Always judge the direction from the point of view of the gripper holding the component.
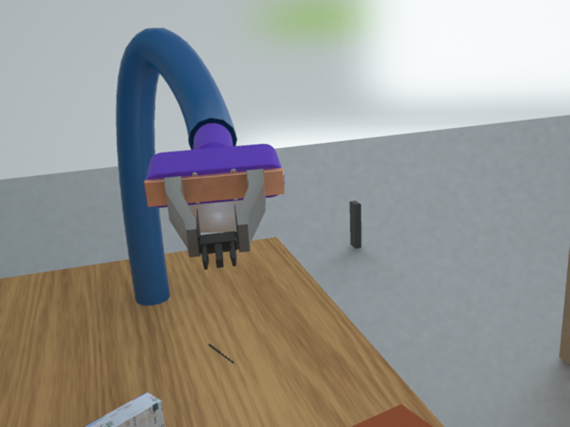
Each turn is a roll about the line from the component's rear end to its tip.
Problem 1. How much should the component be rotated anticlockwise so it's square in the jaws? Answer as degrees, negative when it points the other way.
1.3
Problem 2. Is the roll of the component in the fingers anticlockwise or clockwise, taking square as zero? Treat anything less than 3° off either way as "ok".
ok
